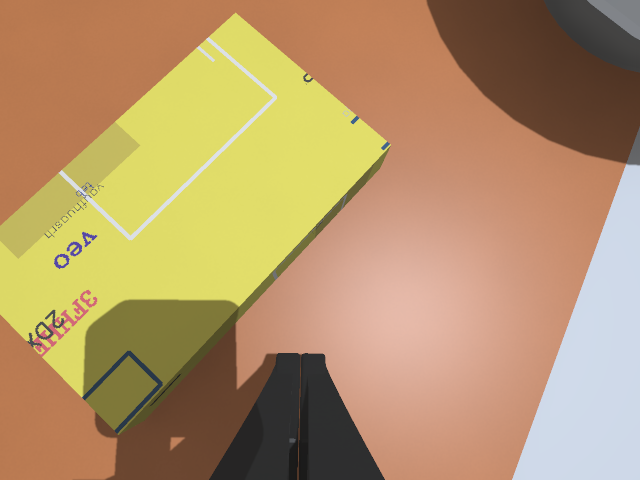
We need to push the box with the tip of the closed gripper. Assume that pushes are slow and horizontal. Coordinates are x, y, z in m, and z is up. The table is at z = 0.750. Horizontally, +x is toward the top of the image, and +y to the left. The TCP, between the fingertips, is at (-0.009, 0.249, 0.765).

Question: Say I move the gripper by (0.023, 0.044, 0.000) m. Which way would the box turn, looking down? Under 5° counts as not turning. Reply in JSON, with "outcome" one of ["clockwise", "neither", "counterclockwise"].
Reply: {"outcome": "clockwise"}

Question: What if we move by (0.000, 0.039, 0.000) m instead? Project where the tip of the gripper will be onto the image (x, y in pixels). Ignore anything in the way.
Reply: (158, 375)

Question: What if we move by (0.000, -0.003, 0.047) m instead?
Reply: (314, 397)
